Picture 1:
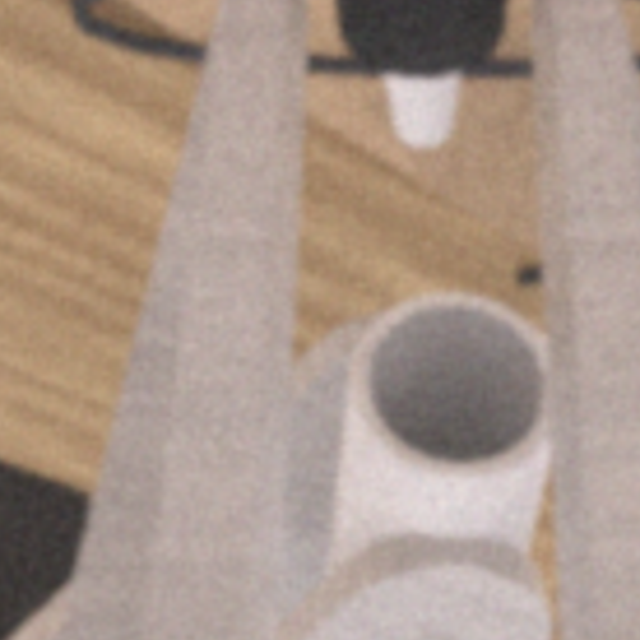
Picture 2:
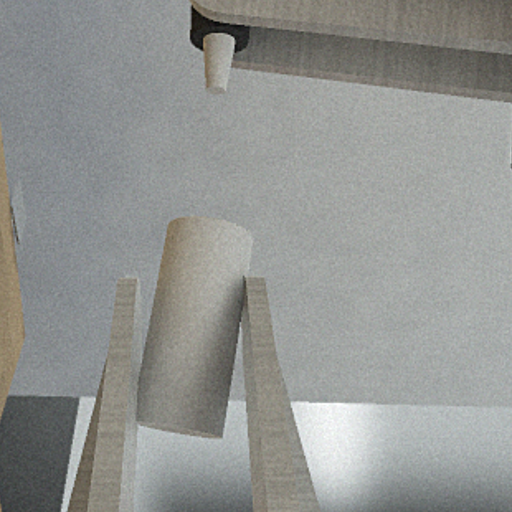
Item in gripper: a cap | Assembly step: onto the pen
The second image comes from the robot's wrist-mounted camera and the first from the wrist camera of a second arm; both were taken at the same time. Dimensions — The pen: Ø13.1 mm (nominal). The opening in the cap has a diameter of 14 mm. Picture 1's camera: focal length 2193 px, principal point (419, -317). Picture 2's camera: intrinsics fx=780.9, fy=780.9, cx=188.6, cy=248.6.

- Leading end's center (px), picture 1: (457, 381)
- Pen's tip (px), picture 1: (423, 126)
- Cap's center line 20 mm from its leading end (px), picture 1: (434, 511)
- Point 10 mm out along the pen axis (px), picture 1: (424, 220)
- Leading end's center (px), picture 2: (210, 231)
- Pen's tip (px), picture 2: (215, 90)
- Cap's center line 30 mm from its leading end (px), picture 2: (184, 385)
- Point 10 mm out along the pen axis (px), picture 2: (212, 138)
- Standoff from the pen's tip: 28.1 mm
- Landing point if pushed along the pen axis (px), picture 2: (220, 95)
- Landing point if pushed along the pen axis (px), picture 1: (457, 133)
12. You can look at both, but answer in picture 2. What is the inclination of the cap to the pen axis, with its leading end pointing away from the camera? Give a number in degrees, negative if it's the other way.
+5
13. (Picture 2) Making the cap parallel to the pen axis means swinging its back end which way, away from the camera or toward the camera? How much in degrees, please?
Away, 5°
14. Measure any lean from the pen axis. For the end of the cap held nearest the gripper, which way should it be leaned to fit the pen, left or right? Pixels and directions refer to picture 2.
right
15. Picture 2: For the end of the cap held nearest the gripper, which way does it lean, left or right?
left
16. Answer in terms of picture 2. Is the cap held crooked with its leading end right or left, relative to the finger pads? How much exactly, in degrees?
Right, 10°
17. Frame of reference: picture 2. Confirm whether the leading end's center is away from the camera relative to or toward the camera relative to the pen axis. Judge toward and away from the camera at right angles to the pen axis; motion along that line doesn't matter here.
Away
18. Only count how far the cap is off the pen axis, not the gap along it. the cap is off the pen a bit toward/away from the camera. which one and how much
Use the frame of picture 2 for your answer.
away, 2.3 mm
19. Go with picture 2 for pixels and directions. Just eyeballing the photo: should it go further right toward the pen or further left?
It should go further left.
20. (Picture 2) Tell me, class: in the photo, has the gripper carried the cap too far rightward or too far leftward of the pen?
It has carried it too far rightward.
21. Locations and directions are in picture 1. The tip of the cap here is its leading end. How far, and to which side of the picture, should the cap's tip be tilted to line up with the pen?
5° to the left
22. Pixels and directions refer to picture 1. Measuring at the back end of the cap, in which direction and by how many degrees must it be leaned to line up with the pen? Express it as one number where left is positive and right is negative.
-5°
